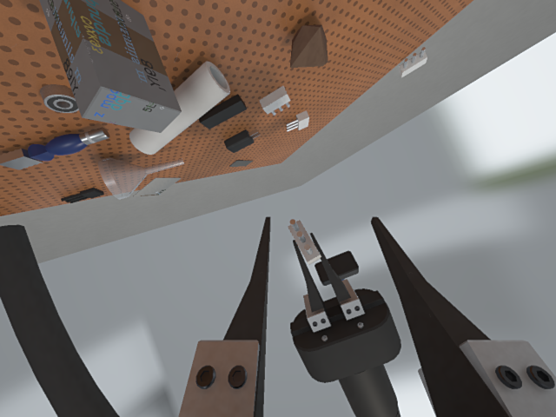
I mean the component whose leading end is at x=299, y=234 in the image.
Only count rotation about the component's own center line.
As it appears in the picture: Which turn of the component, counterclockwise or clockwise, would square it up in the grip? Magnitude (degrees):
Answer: clockwise, 7.6°

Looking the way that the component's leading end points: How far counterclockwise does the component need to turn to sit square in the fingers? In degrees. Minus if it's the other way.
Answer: 7.6

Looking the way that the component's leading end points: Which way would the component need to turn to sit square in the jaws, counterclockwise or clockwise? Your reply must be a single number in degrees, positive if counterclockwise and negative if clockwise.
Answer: 7.6

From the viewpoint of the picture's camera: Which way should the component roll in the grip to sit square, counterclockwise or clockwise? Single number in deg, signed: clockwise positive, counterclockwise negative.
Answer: 7.6
